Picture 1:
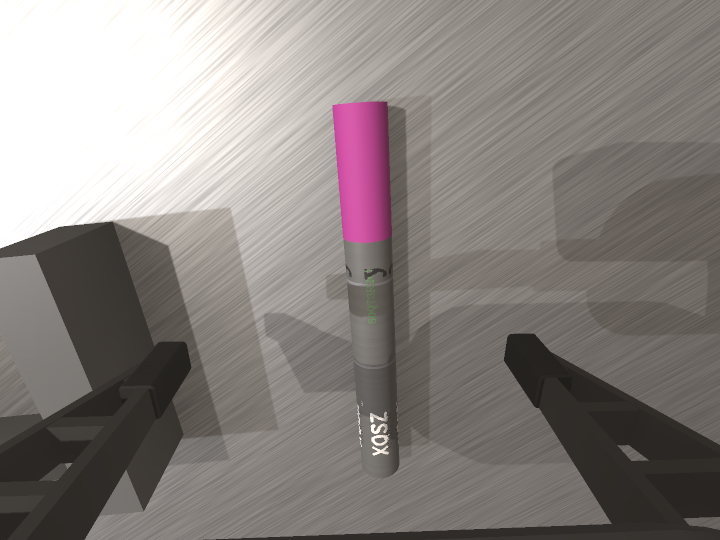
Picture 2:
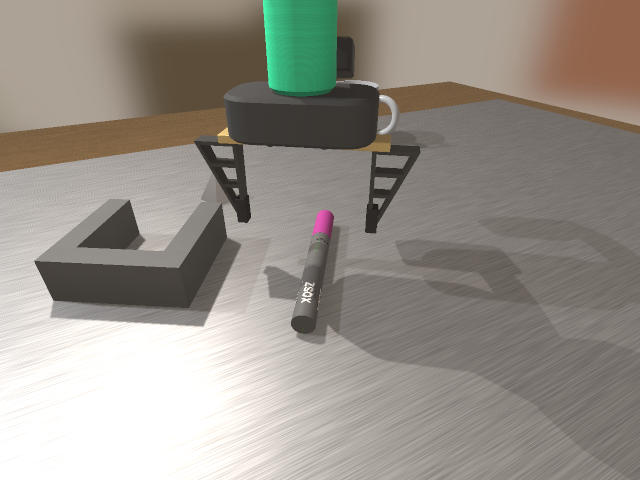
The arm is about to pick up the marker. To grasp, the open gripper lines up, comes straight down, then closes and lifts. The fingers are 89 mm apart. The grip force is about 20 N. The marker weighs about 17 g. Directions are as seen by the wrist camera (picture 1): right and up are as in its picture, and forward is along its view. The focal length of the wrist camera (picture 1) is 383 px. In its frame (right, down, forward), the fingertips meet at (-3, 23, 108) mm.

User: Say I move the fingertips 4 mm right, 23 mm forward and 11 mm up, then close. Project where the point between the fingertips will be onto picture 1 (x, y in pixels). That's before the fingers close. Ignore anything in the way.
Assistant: (362, 306)

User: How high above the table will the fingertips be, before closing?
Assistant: 12 mm

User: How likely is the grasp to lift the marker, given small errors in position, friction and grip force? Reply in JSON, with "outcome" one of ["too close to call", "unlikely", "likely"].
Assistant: {"outcome": "too close to call"}

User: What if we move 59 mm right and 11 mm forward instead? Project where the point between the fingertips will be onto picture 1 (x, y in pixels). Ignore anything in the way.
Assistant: (541, 344)
